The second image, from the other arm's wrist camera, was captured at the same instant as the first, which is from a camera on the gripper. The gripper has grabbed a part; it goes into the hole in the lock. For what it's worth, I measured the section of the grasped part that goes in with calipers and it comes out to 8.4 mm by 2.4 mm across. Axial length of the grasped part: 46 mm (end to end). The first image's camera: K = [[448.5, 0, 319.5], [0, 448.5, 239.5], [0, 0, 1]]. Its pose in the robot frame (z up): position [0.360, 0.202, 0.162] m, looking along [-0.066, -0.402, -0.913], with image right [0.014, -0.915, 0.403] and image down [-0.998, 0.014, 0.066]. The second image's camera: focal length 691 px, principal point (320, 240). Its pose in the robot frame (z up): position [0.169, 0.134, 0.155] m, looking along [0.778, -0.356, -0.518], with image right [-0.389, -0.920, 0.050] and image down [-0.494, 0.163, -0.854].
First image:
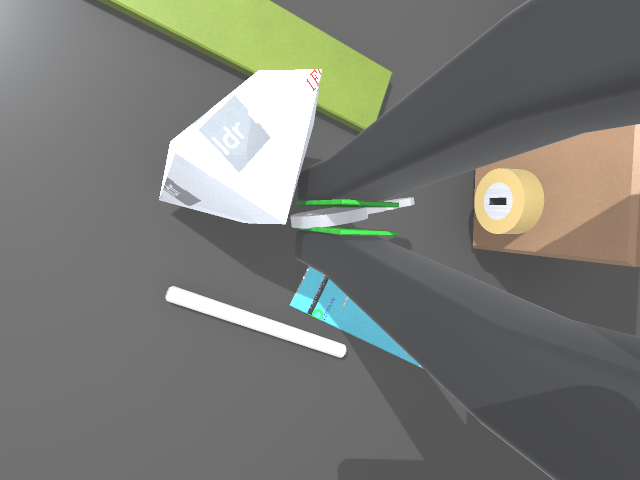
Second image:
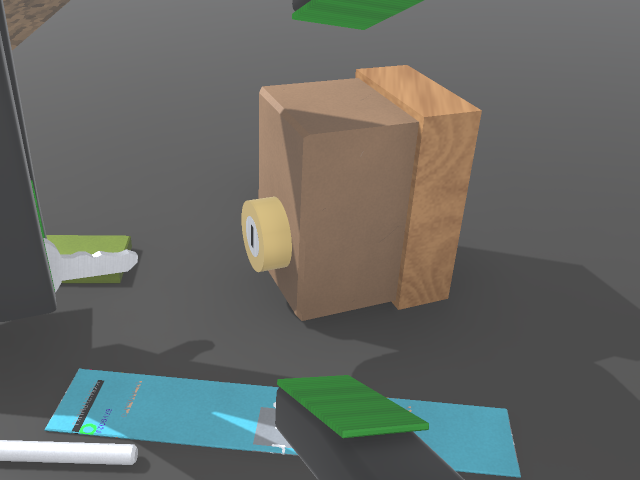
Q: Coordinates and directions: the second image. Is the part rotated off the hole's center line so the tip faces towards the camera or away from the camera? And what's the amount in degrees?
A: away, 12 deg

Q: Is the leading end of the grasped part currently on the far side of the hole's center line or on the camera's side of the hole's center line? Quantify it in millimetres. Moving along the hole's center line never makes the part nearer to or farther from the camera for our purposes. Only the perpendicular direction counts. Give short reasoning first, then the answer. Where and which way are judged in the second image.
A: The second image: tip at (136, 257), hole at (252, 236)
The first image: tip at (411, 200), hole at (497, 201)
Let g be the gap along the axis, d the offset away from the second image's camera, and s the offset downward in the second image
s ≈ 0.3 mm
In the second image it looks 38.0 mm out along the axis: 0.96 g + 0.27 d = 38.0
In the first image it looks 0.7 mm across the axis (down is positive): -0.83 d + 0.56 s = 0.7
Solving: g = 39.8 mm, d = -0.6 mm
Final answer: camera's side, 0.6 mm

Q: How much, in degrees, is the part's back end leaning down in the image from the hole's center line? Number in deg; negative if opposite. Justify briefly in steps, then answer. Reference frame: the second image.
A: Tip at (136, 257)
20 mm back along its center line: (73, 265)
If it were straight, that would be at (71, 268)
The difference has a component of 2.4 px up in the image
At about 3.21 px/mm, that's 2.4 / 3.21 = 0.7 mm
Its back end leans asin(0.7 / 20) = 2° that way, so its tip points down in the image
Final answer: -2

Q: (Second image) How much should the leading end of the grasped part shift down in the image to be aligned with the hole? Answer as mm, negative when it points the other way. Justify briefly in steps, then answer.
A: Tip at (136, 257), hole at (252, 236)
Gap along the axis ≈ 39.6 mm
Pushed straight in, it lands at (253, 237)
Its miss has a component of 1.0 px down in the image
Scale that way ≈ 2.9 px/mm
Offset = 1.0 / 2.9 = 0.3 mm
Final answer: -0.3
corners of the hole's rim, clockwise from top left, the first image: (489, 197), (506, 197), (506, 204), (489, 204)
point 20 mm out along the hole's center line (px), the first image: (456, 200)
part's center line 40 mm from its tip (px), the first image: (314, 219)
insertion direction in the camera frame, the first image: [0.92, -0.01, 0.40]
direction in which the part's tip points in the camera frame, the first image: [0.84, -0.18, 0.52]
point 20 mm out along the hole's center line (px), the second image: (195, 246)
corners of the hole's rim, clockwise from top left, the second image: (251, 223), (253, 227), (253, 249), (251, 245)
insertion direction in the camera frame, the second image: [0.92, -0.16, 0.36]
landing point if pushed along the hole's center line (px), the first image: (497, 203)

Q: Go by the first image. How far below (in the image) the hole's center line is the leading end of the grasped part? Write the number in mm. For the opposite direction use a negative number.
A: +0.7
